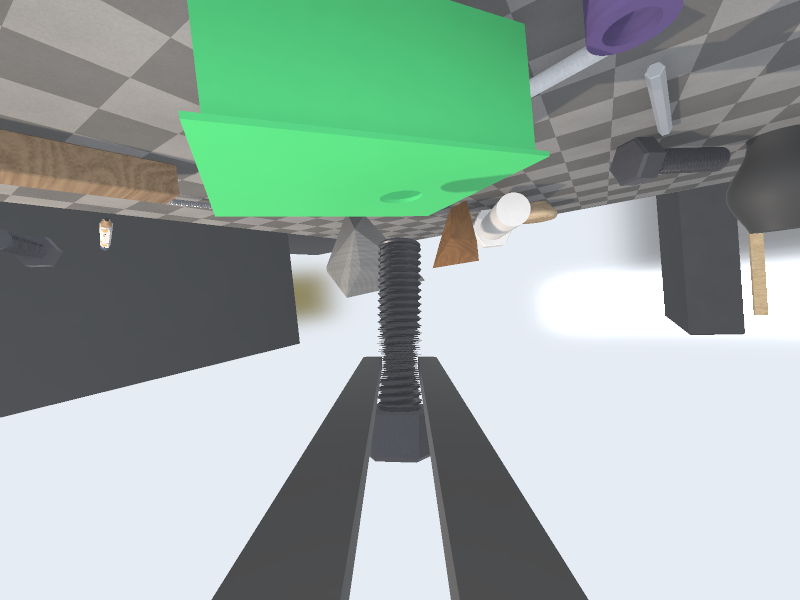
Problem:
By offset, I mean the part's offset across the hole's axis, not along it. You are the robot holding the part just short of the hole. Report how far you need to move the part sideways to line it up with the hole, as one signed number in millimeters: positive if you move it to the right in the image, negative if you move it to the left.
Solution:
+2.4 mm

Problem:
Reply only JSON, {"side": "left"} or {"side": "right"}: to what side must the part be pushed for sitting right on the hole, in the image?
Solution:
{"side": "right"}

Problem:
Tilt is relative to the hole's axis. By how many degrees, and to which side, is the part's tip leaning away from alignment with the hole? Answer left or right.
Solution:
5 degrees, right

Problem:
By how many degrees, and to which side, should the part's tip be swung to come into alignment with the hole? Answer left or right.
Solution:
5 degrees, left

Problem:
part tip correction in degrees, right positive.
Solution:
-5

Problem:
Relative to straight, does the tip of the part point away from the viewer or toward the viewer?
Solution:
away

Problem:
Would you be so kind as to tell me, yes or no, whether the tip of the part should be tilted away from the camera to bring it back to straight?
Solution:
No

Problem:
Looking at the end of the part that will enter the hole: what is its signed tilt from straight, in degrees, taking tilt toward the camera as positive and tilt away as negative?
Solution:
-12°

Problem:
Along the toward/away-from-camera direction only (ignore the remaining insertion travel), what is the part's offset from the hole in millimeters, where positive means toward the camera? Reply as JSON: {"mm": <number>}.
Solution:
{"mm": 9.6}

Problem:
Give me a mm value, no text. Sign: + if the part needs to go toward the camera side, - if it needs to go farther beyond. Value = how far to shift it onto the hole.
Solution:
-9.6
